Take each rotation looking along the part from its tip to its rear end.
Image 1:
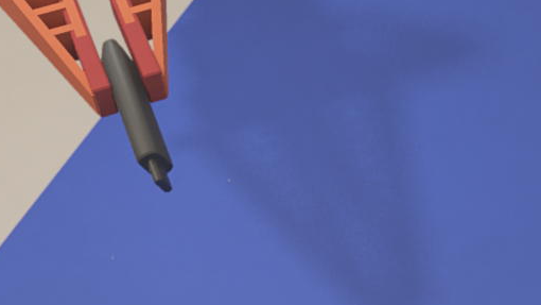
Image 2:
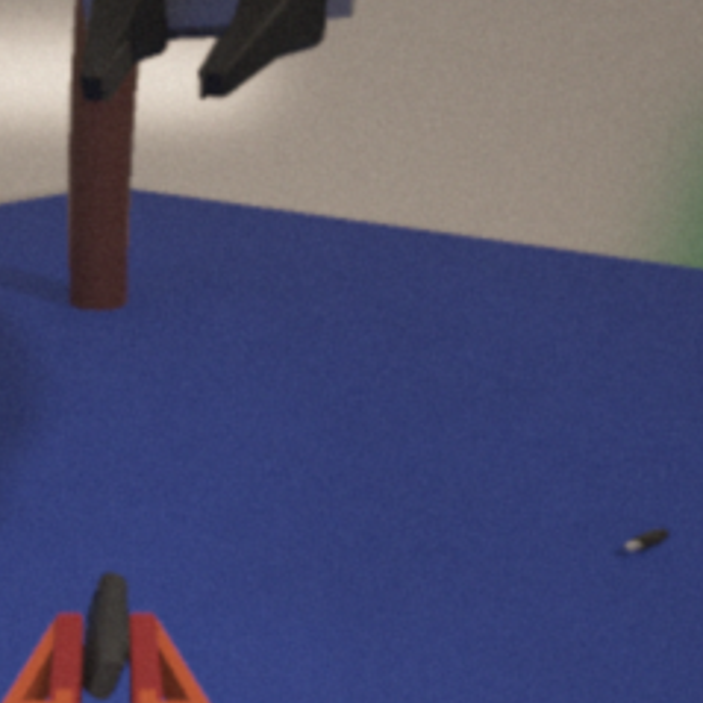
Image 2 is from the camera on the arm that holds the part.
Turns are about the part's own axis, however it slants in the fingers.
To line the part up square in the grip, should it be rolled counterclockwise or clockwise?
clockwise

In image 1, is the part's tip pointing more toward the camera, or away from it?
toward

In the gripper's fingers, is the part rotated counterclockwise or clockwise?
counterclockwise
